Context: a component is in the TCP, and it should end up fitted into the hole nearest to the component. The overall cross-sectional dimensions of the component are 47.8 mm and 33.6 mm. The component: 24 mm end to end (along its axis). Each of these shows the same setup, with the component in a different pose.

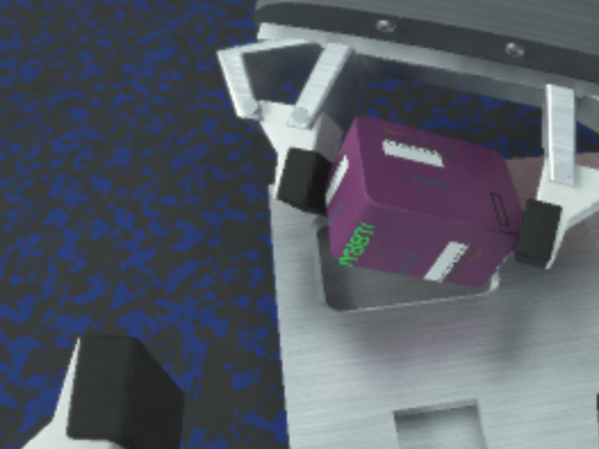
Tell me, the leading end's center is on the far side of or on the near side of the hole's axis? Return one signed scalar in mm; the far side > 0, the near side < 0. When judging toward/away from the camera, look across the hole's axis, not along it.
-3.7
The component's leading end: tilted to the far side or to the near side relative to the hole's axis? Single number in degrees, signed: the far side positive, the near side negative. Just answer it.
-2
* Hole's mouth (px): (402, 252)

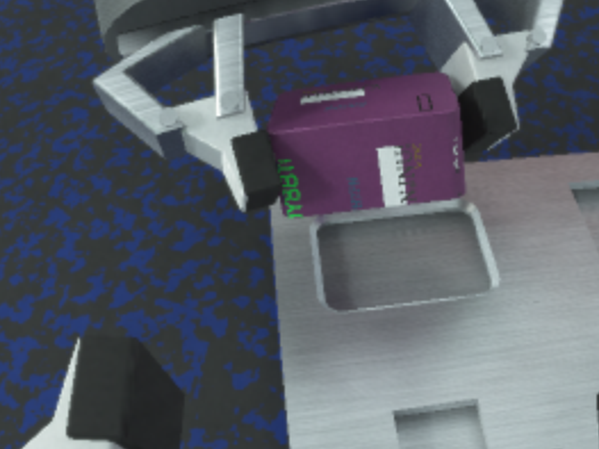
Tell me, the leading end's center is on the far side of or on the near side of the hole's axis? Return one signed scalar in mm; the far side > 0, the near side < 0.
-0.2
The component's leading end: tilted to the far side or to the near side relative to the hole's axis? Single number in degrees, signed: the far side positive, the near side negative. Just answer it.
-19
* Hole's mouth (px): (402, 252)

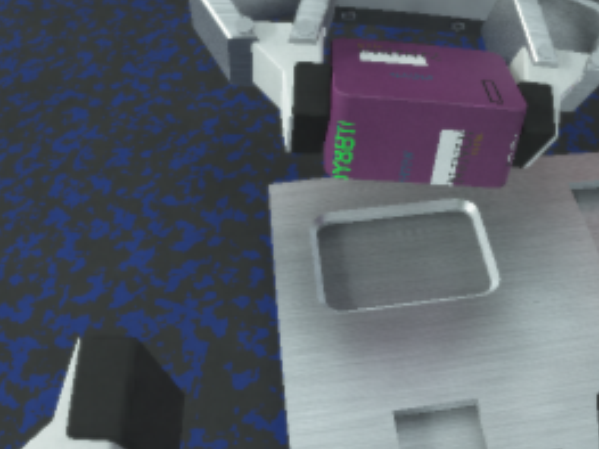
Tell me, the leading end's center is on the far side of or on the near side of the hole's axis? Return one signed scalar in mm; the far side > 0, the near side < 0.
5.3
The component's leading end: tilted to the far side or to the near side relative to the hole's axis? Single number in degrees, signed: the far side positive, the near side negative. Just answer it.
-10
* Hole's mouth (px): (402, 252)

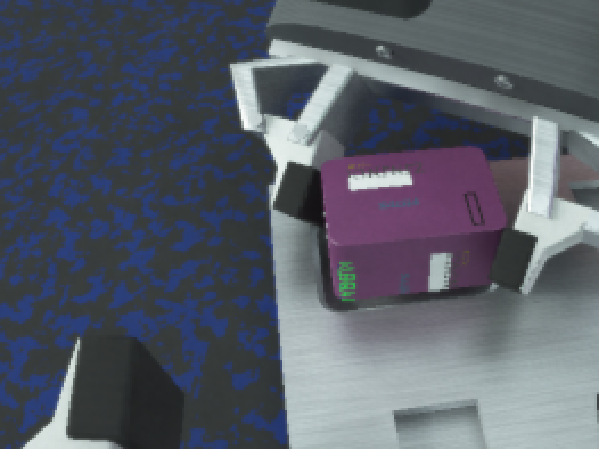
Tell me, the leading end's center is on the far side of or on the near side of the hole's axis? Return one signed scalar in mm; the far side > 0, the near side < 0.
-1.9
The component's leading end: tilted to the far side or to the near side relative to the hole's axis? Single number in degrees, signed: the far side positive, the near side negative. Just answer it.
0
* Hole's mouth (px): (402, 252)

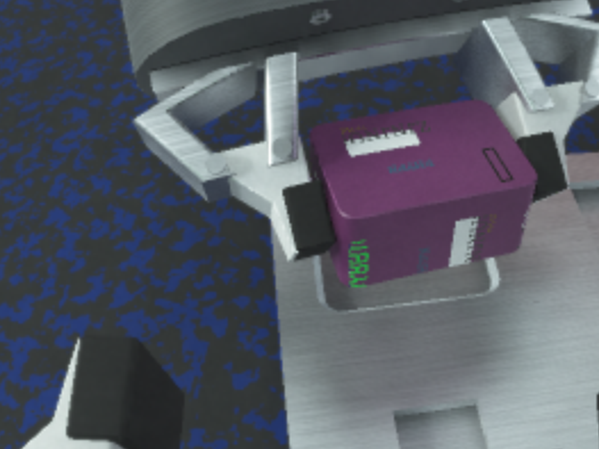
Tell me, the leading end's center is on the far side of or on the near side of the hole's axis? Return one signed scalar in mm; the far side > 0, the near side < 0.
-16.2
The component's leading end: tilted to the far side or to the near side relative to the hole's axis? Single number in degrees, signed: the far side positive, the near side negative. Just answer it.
-1
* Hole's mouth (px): (402, 252)

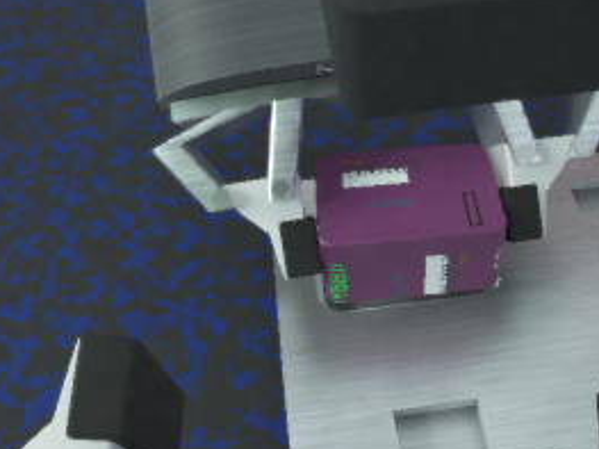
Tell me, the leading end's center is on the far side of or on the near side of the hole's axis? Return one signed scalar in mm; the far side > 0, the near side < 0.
-8.3
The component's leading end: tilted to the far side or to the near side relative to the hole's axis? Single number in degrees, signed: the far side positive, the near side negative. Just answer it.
0
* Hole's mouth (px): (402, 252)

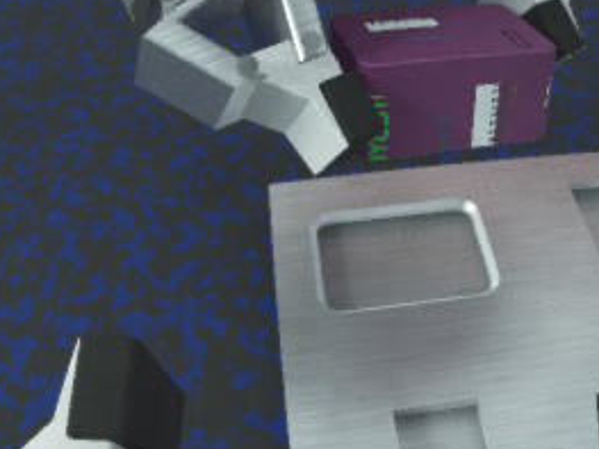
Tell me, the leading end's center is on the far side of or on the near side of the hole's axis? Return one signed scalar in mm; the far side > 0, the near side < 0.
1.0
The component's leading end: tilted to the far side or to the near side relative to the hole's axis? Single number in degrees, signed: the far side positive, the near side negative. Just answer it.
-11
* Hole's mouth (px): (402, 252)

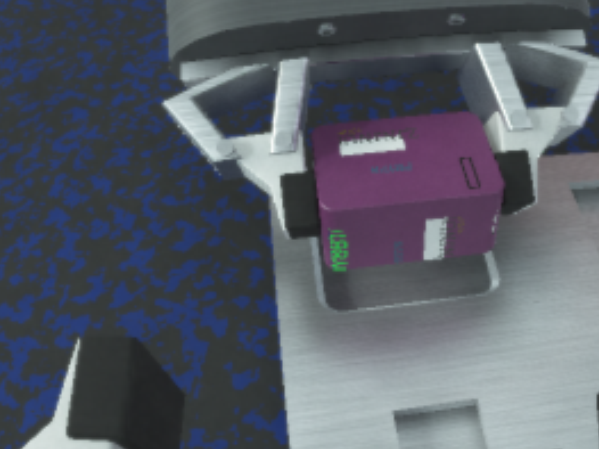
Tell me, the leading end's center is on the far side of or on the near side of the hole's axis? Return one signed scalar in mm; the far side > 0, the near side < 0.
0.0
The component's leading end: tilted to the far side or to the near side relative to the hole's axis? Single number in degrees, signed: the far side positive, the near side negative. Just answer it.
0
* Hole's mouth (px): (402, 252)
